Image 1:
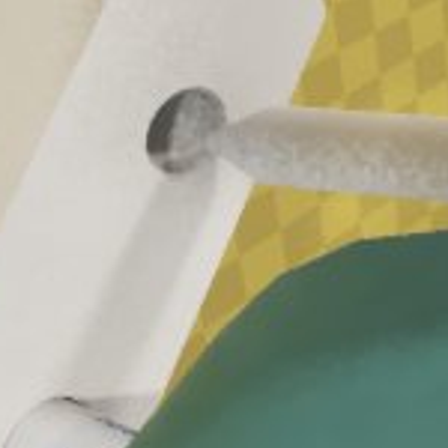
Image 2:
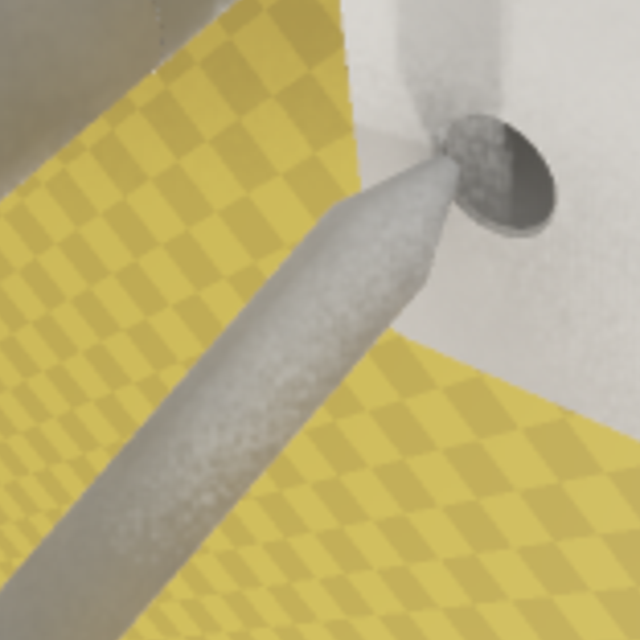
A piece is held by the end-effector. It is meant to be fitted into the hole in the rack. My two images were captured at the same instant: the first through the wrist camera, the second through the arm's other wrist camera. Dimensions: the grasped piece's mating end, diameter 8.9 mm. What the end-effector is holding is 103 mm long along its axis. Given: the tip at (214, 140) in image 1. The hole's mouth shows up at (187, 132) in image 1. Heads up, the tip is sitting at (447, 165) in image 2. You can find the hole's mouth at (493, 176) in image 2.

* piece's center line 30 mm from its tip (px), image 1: (445, 158)
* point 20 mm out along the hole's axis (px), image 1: (327, 180)
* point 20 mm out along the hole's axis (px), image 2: (306, 350)
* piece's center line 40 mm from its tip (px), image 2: (90, 578)
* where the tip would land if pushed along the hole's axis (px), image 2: (450, 162)
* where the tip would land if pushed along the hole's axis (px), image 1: (211, 139)
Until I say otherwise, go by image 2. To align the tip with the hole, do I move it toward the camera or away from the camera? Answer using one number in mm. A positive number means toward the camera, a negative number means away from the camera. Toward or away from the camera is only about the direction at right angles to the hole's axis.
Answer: 2.4
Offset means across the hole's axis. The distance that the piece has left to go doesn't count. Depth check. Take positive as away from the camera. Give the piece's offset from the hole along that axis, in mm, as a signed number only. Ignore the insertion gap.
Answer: +2.4
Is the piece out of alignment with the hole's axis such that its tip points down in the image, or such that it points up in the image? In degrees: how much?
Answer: up, 7 degrees
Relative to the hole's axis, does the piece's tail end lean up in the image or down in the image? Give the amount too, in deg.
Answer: down, 7 degrees
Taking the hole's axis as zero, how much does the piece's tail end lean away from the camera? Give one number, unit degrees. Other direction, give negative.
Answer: 9
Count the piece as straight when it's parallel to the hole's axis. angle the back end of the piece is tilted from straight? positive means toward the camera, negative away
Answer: -9°
